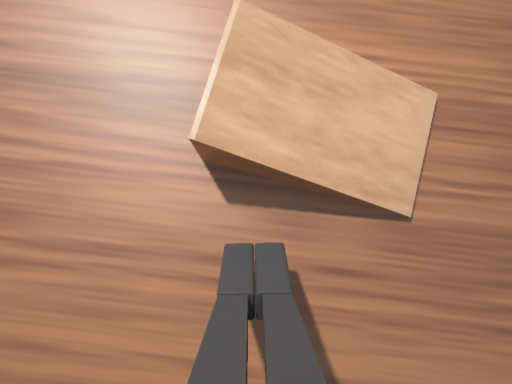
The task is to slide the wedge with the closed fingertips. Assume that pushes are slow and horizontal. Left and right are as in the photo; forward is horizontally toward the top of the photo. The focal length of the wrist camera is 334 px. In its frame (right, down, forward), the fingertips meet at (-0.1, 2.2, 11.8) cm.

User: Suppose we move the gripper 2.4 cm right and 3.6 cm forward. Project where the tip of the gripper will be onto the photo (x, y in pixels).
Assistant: (318, 155)

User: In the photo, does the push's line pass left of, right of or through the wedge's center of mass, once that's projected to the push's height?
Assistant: Right of it

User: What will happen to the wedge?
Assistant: It slides, and turns counterclockwise by about 20° (seen from above).

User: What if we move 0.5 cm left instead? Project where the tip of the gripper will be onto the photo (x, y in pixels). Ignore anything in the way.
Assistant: (240, 254)

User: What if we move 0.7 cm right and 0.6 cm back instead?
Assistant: (273, 271)

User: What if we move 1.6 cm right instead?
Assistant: (299, 254)

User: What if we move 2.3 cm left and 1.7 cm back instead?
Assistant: (188, 305)

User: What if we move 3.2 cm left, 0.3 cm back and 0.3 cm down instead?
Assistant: (166, 262)

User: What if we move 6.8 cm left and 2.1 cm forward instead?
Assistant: (65, 195)
